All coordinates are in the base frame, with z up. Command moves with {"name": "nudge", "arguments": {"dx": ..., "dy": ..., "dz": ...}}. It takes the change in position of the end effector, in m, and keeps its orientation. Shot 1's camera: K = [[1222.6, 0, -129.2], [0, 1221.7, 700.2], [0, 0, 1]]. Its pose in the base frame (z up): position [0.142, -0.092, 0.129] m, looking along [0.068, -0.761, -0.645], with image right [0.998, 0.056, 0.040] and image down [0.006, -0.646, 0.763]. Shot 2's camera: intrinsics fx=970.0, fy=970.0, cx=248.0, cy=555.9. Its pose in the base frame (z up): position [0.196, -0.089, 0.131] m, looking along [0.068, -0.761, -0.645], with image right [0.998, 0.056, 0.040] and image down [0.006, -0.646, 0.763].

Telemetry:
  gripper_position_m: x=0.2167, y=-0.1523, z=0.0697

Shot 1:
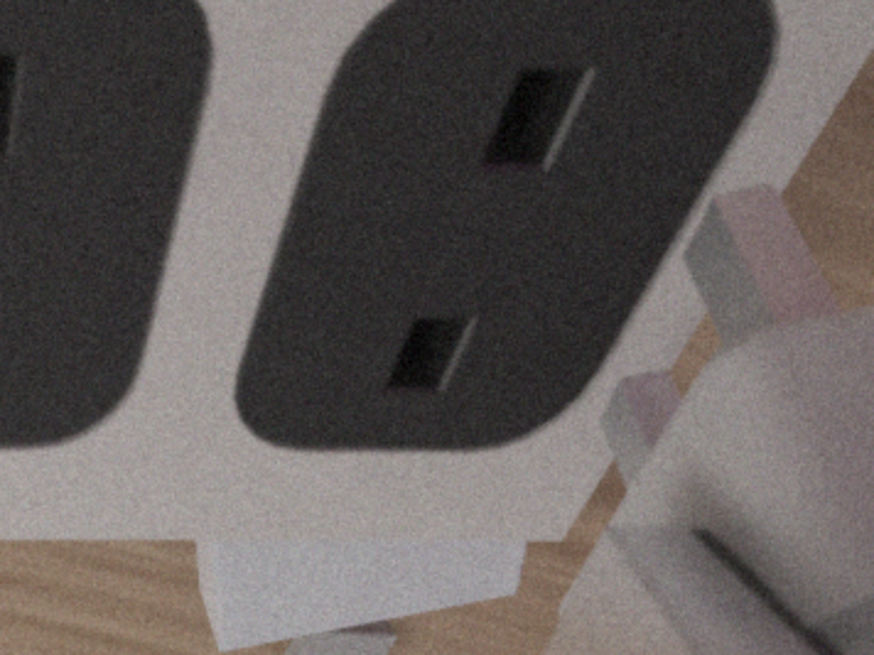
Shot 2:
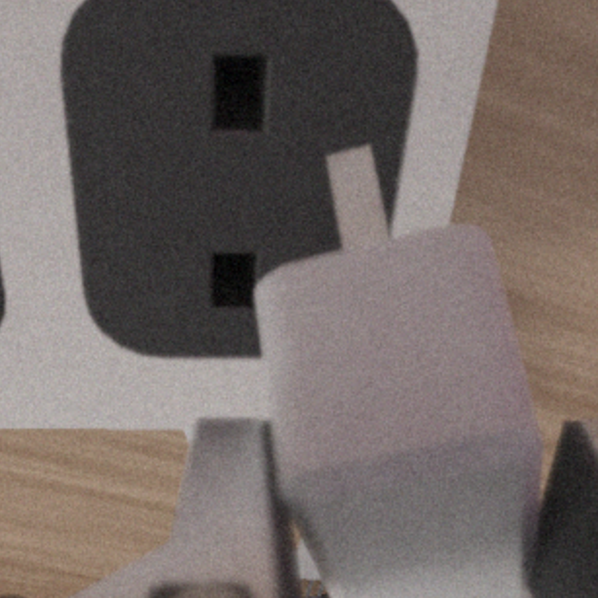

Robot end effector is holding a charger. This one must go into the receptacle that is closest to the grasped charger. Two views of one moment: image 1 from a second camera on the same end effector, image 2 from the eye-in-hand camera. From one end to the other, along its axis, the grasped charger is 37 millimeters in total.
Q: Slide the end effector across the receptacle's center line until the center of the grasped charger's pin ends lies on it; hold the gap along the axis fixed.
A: {"name": "nudge", "arguments": {"dx": -0.0134, "dy": 0.0001, "dz": 0.0000}}
